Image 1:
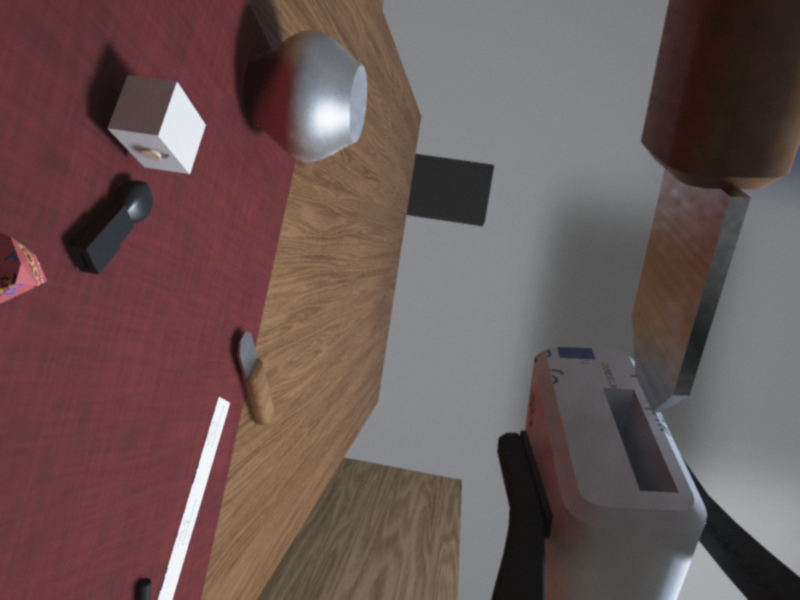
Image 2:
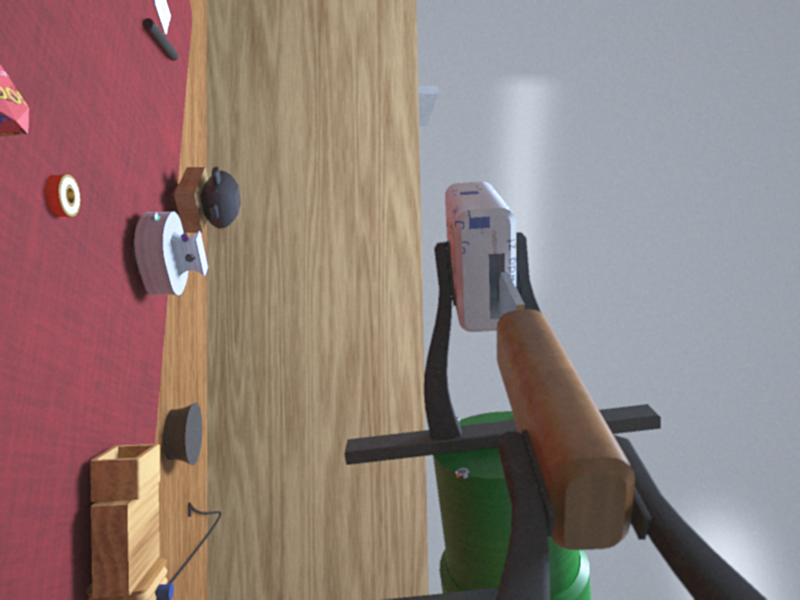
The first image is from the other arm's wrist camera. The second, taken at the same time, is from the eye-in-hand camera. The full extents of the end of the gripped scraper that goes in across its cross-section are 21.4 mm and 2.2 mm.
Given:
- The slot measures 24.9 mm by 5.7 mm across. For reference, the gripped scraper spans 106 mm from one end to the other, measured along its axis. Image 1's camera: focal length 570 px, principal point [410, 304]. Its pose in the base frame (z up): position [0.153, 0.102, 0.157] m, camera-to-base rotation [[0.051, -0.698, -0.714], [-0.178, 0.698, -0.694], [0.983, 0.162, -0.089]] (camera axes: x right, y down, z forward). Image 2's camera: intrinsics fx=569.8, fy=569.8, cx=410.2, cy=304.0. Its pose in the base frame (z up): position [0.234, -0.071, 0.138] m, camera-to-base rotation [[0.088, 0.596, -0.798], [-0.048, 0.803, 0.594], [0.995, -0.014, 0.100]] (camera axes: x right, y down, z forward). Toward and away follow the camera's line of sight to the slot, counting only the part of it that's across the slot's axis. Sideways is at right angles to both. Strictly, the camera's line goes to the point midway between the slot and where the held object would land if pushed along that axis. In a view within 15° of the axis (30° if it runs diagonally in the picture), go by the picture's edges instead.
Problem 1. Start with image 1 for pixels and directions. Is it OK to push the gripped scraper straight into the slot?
Yes. It's lined up and straight, so push it straight in.
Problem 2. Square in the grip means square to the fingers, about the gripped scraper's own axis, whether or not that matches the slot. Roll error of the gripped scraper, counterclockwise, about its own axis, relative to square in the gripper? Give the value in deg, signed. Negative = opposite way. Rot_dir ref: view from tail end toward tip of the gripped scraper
7
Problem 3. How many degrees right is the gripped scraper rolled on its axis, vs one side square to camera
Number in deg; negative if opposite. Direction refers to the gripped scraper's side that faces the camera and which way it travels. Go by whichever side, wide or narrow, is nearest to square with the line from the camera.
24
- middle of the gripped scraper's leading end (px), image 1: [646, 392]
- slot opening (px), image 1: [636, 434]
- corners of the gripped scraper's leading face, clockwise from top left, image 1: [635, 374], [641, 374], [659, 412], [652, 412]
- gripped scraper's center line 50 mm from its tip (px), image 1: [734, 58]
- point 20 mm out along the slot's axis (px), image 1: [662, 334]
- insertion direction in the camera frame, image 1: [0.00, 0.87, 0.50]
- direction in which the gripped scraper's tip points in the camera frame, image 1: [0.00, 0.87, 0.50]
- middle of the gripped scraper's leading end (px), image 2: [501, 294]
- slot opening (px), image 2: [497, 287]
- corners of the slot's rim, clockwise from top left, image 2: [488, 254], [505, 253], [505, 318], [489, 319]
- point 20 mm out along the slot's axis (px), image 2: [506, 307]
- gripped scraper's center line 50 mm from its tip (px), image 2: [529, 361]
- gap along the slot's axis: 0.87 cm
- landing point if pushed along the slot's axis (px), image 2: [497, 286]
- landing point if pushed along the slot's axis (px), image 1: [636, 433]
